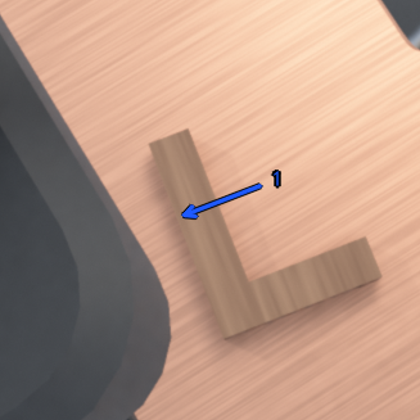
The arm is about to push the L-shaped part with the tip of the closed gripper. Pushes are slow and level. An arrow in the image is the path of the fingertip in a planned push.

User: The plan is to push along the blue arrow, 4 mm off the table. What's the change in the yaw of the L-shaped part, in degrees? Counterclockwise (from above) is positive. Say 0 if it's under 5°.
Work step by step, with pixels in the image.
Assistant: The push goes from (259, 186) to (184, 215).
In the image, it goes mostly left.
The center of mass is at (246, 251).
The push's line passes above the center of mass.
Pushing left, above the center of mass, turns it counterclockwise.
Answer: 22
